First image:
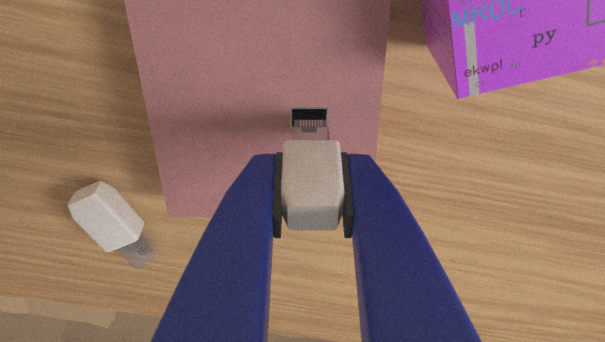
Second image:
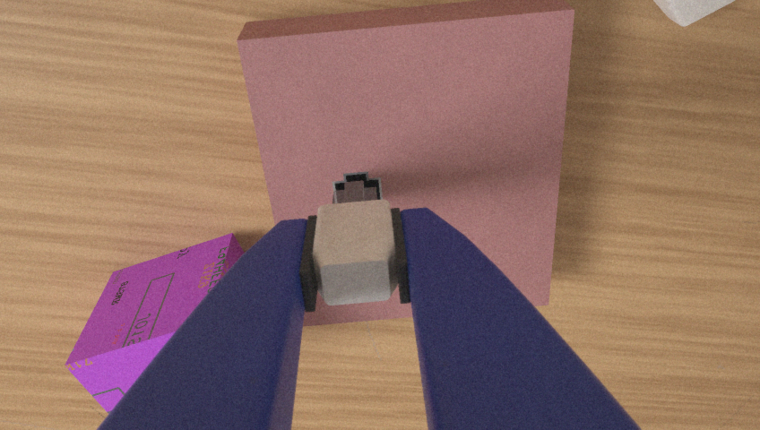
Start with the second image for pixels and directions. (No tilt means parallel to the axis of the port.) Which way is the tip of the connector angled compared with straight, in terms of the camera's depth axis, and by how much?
Away from the camera, 7°
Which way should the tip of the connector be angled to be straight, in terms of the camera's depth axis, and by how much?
Toward the camera, 7°
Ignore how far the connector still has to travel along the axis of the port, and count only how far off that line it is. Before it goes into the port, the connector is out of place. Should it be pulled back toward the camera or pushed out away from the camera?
Pushed out
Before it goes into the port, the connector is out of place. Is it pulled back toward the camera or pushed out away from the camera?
Pulled back
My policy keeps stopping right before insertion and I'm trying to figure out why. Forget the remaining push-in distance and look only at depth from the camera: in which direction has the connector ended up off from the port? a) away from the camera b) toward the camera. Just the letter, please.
b
